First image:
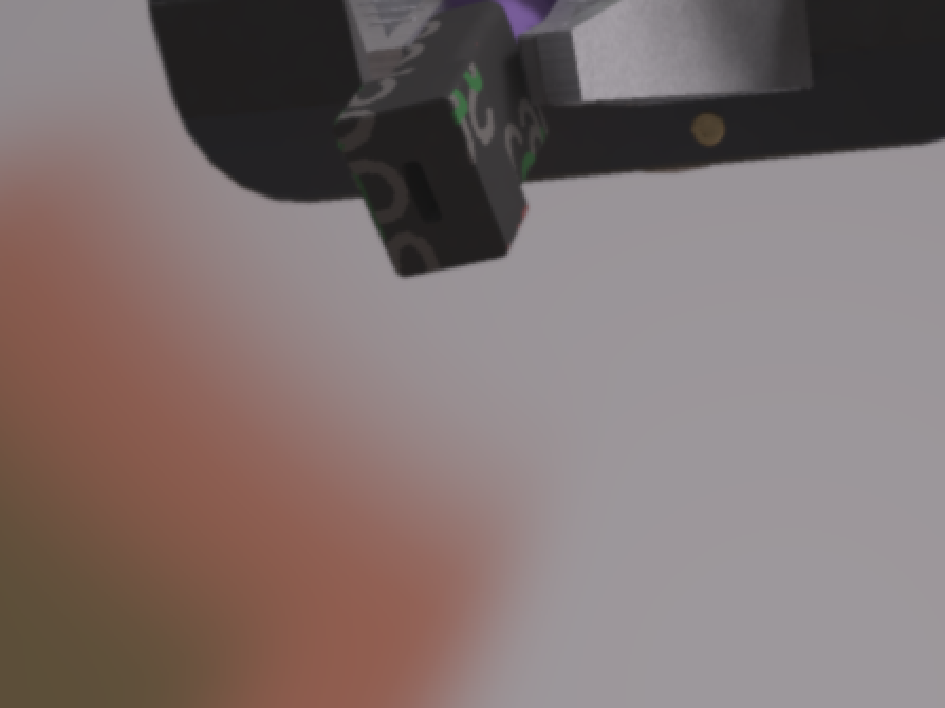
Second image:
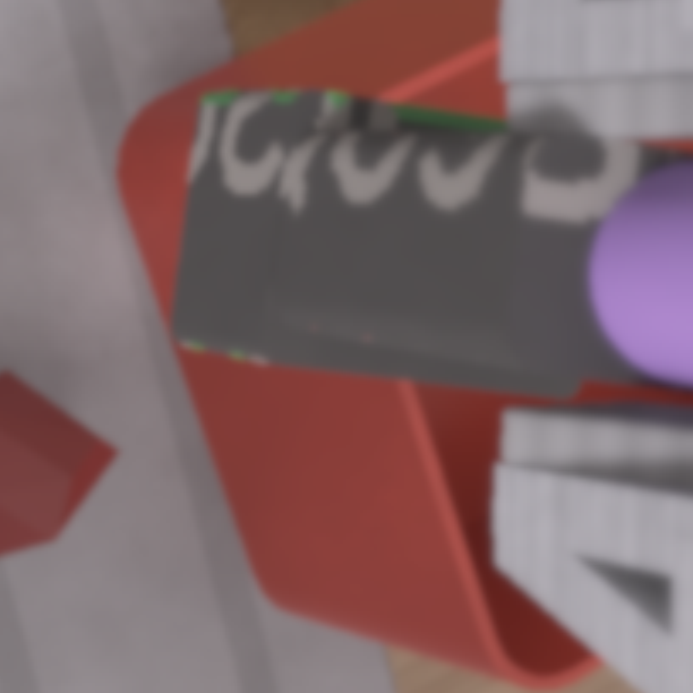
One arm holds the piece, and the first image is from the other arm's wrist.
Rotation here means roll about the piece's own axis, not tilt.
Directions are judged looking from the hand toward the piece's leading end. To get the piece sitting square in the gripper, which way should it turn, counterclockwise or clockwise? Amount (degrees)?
counterclockwise, 7.2 degrees

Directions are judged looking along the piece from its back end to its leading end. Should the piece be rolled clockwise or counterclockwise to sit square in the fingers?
counterclockwise

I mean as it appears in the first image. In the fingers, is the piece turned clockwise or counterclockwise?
counterclockwise

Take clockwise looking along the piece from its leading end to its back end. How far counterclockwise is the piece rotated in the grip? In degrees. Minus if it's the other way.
7.2
